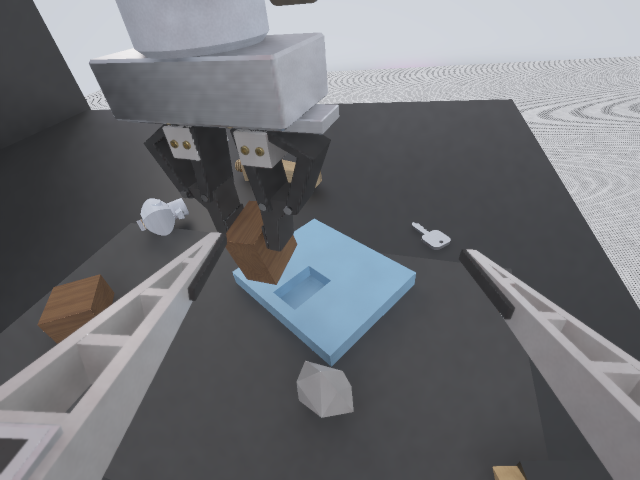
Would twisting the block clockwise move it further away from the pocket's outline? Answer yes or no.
No
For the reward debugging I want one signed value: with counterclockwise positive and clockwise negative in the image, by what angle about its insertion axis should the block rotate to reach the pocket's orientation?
-24°
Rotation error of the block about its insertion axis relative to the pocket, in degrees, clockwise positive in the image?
-24
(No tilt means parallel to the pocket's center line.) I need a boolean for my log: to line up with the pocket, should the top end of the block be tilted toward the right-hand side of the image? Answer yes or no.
yes
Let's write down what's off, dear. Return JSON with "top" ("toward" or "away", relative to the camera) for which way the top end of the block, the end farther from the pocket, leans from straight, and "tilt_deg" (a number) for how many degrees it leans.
{"top": "toward", "tilt_deg": 5}
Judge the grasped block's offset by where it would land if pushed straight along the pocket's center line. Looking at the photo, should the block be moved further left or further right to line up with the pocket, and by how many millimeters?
Further right, 16.9 mm
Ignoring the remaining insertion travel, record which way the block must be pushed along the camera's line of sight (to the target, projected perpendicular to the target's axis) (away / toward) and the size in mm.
Away, 1.9 mm
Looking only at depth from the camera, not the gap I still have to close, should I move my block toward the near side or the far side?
Toward the far side.
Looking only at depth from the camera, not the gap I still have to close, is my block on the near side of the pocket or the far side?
It's on the near side.
